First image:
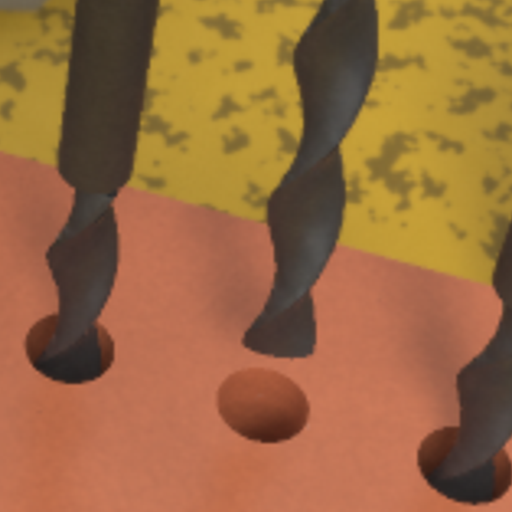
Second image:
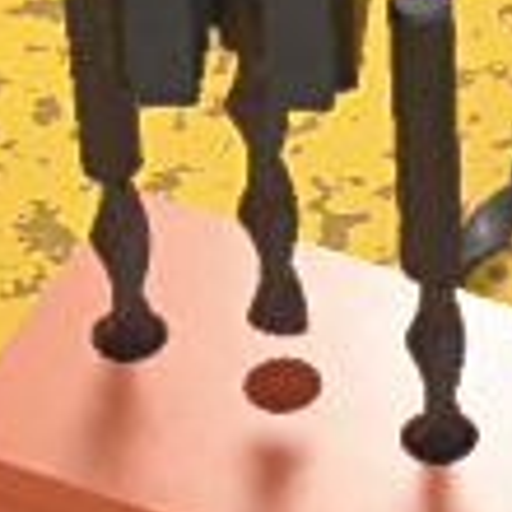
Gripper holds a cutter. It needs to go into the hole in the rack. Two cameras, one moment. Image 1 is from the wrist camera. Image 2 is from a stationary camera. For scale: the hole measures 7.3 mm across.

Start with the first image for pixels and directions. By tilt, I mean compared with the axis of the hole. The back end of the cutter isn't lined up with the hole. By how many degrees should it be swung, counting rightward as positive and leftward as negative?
+2°

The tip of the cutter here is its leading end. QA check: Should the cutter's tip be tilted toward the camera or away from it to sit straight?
The tip should be tilted 6° away from the camera.
